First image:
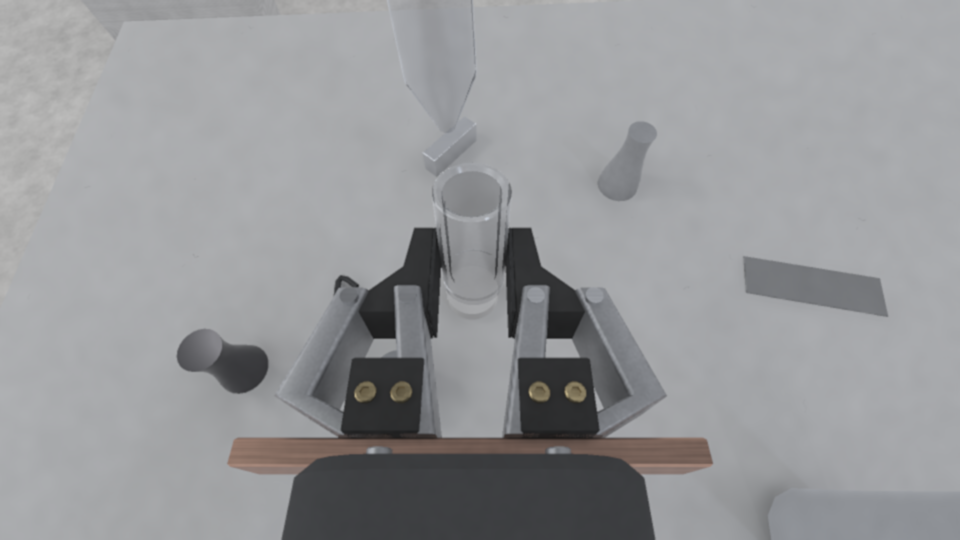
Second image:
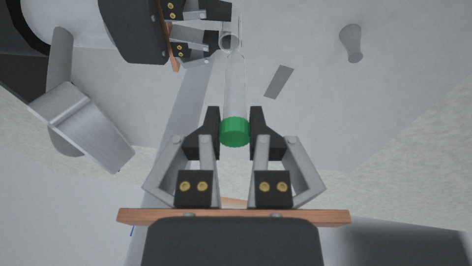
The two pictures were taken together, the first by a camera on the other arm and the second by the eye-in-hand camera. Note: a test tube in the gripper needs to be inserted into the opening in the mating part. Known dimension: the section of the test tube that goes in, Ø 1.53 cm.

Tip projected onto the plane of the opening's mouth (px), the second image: [235, 38]
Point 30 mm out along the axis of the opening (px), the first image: [469, 86]
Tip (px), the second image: [235, 50]
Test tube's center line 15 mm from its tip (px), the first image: [439, 67]
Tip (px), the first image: [447, 127]
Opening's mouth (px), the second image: [230, 43]
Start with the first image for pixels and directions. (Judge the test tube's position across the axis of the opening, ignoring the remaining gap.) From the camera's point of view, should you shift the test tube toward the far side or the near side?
The near side
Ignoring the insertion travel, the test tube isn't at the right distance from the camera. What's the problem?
It's too far from the camera.
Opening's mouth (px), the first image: [471, 190]
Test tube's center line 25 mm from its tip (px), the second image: [235, 70]
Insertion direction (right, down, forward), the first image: [0.00, 0.54, 0.84]
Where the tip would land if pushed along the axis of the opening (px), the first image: [451, 177]
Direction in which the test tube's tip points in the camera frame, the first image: [0.05, 0.54, 0.84]
